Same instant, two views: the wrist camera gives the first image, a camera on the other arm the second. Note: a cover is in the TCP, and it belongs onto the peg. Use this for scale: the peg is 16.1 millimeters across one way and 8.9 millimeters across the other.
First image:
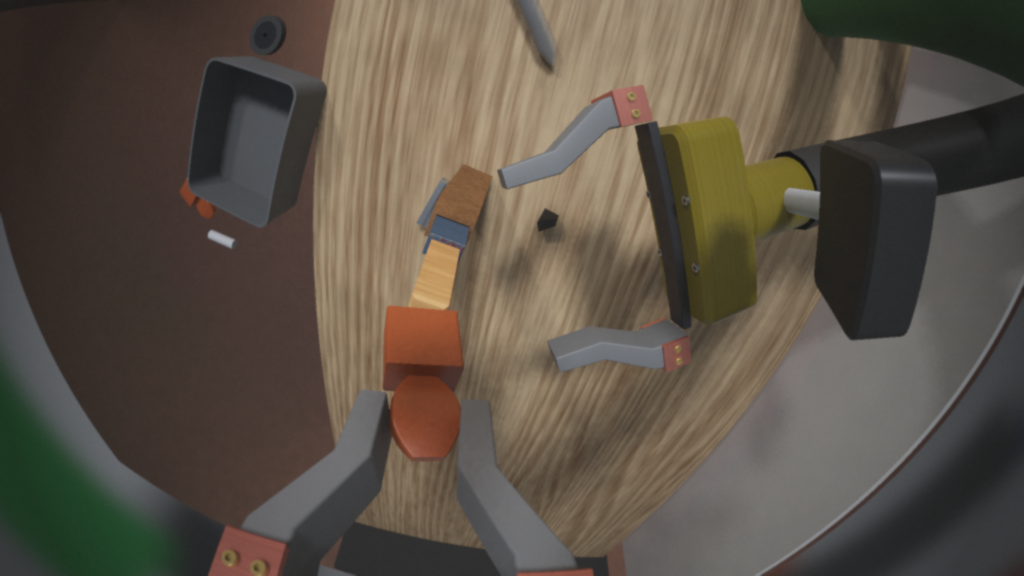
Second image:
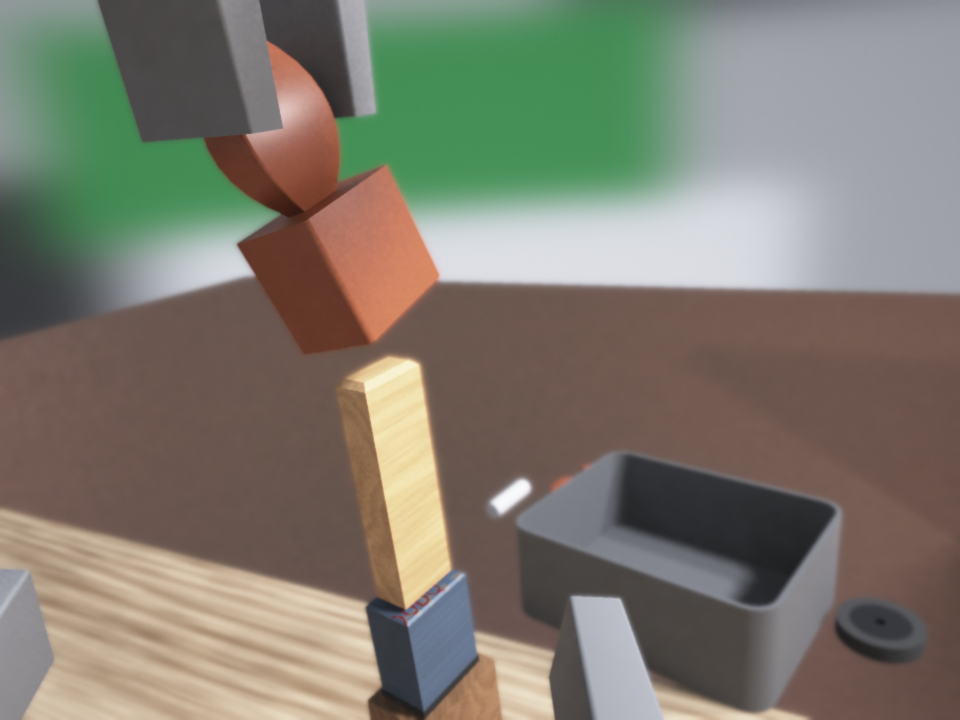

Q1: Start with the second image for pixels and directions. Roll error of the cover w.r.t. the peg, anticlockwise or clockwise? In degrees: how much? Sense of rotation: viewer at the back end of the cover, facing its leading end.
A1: Anticlockwise, 7°
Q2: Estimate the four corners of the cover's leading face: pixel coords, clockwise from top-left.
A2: (300, 357), (374, 290), (443, 274), (372, 345)
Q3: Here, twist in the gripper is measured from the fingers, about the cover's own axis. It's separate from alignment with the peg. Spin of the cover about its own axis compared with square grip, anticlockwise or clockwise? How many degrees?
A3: Clockwise, 12°
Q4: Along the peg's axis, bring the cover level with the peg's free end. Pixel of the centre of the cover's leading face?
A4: (382, 366)
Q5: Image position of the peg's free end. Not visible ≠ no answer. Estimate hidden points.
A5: (376, 368)
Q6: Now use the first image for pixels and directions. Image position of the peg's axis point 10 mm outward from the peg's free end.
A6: (423, 323)
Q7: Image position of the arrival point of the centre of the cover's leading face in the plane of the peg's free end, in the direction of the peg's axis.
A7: (423, 307)
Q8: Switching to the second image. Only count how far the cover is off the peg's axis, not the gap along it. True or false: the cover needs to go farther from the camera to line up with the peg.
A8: False
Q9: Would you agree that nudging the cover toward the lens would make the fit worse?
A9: No
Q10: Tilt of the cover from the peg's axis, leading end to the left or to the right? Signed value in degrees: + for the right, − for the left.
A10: +18
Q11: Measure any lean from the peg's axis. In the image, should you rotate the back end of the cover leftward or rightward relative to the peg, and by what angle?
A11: Rightward, 18°
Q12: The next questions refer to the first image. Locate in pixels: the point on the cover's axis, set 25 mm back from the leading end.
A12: (422, 379)
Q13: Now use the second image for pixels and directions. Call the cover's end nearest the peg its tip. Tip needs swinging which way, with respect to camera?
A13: Toward the camera.
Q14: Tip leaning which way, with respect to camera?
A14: Away from the camera.
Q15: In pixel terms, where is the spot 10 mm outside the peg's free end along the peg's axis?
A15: (368, 323)
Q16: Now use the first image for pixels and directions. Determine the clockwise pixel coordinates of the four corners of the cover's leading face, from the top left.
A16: (387, 304), (458, 310), (447, 340), (383, 336)
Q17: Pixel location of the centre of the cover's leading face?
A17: (419, 324)
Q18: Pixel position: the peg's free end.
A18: (427, 309)
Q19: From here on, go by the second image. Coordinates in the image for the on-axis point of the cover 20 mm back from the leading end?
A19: (325, 226)
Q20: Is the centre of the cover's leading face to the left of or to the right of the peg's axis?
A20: Right
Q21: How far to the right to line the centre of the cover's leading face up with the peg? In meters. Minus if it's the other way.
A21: -0.001
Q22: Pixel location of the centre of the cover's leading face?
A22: (373, 314)
